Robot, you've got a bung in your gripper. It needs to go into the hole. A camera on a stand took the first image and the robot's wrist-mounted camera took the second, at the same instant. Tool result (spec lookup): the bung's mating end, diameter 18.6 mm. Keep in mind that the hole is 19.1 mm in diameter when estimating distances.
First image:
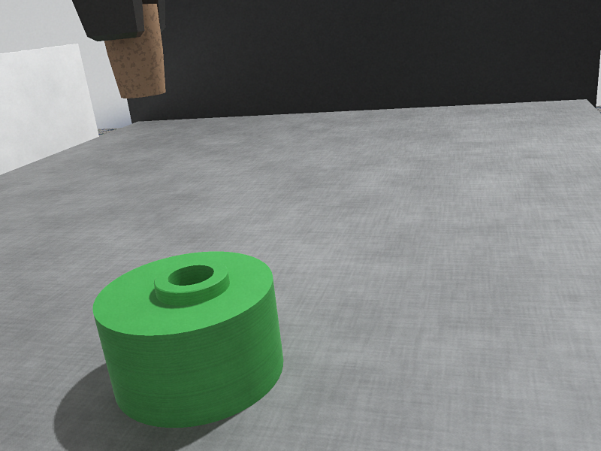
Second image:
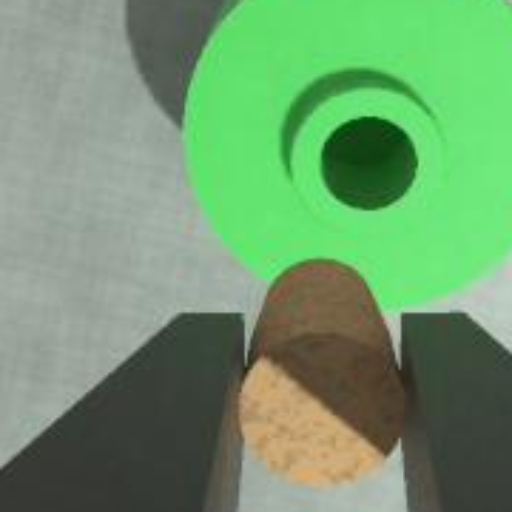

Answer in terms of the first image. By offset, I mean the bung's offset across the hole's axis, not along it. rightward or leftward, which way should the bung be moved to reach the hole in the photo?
rightward
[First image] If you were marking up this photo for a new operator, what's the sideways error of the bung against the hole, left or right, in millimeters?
Left, 5 mm
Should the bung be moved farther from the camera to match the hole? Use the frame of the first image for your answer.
Yes
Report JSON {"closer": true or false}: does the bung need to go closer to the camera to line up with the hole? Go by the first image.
{"closer": false}
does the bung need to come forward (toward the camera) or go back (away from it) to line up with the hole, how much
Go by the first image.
back, 8 mm
